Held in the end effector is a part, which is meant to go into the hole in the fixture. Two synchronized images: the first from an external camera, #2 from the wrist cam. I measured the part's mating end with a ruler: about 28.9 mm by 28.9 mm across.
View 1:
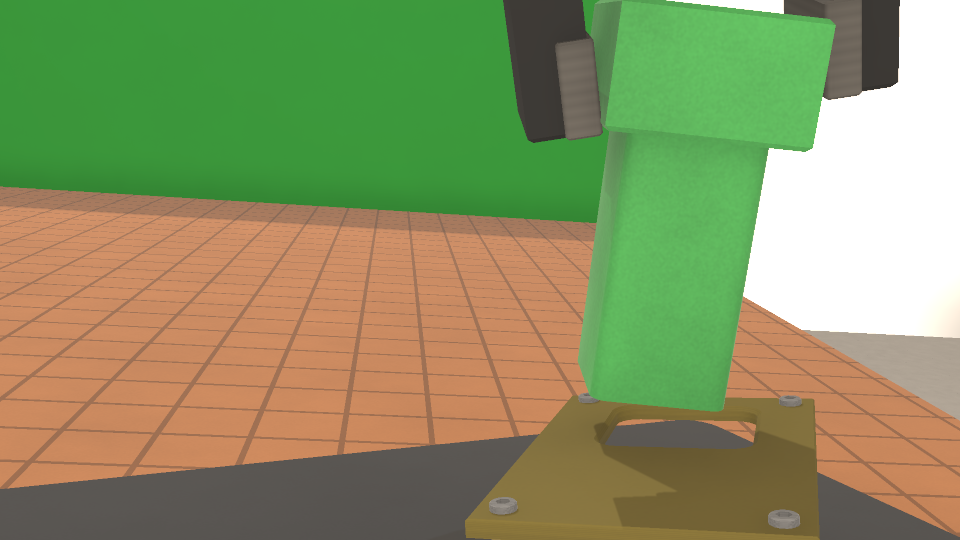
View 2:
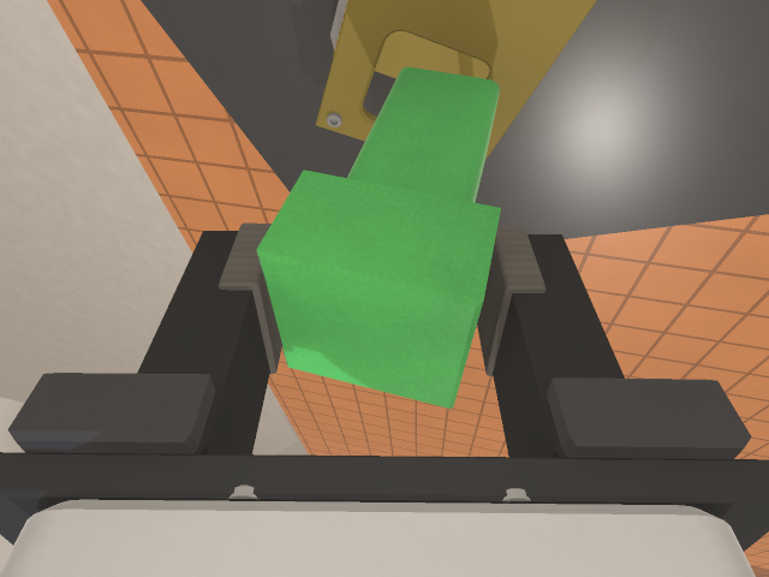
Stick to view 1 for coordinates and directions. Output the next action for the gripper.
Swing the part's tail end 11 degrees to the left and 5 degrees further from the camera, pivoting on its tip. Turn it 19 degrees clockwise, as seen from its tail end. Shift the part 6.9 mm to the right. Then guide it straight in.
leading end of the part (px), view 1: [647, 383]
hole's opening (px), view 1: [680, 424]
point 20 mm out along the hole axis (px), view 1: [676, 337]
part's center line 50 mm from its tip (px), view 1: [681, 161]
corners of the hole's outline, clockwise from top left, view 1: [620, 405], [758, 407], [751, 448], [594, 443]
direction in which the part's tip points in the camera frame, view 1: [-0.11, 0.97, 0.24]
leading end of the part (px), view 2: [443, 119]
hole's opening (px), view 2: [423, 94]
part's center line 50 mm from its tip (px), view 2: [403, 234]
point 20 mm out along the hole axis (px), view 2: [418, 139]
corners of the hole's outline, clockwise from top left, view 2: [390, 27], [496, 68], [449, 147], [358, 117]
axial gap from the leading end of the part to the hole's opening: 9.8 mm
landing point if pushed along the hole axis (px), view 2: [445, 98]
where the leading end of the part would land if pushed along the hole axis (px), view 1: [648, 425]
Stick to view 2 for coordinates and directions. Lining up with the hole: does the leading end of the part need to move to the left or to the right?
left
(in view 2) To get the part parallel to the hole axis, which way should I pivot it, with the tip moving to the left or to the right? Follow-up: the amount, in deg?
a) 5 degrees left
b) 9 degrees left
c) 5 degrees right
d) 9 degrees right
b
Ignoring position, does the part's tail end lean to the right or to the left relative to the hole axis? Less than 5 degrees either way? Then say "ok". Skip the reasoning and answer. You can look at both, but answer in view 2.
left
